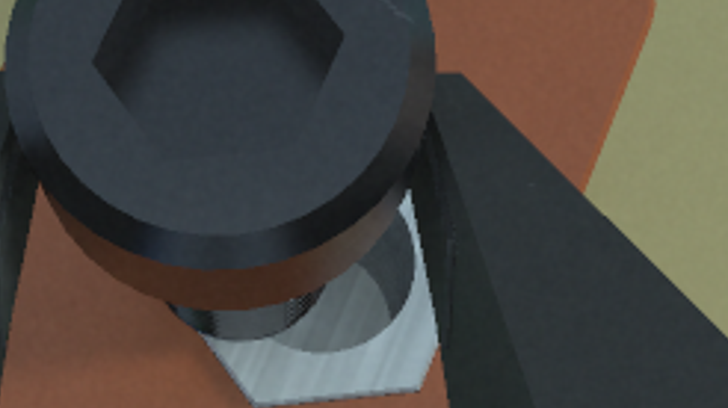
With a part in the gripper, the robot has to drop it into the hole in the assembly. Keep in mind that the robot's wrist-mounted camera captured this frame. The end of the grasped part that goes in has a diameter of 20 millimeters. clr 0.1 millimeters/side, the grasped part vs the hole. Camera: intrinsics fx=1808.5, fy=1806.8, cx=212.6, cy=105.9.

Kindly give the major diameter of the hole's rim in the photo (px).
191 px
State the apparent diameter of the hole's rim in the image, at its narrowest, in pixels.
184 px
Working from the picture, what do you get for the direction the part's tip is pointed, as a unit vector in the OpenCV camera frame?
[0.04, 0.29, 0.96]
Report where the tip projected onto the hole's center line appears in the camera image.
[320, 257]
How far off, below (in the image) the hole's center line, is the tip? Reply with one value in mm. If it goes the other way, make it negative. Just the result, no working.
-0.6
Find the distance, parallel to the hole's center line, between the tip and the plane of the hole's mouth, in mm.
Unclear from nearly end-on: roughly 0 to 11 mm. A look from the side would settle it.
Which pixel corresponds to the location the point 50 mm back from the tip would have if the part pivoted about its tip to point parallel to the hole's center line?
[238, 98]
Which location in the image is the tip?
[240, 252]
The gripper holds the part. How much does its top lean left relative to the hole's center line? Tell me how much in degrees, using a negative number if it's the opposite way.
+1
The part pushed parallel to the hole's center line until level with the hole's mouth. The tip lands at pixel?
[240, 253]
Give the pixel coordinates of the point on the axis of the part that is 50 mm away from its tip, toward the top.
[225, 116]
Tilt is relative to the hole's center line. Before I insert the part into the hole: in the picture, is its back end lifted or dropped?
Dropped
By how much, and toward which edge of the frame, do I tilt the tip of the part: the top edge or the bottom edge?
2° toward the bottom edge
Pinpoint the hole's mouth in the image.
[319, 258]
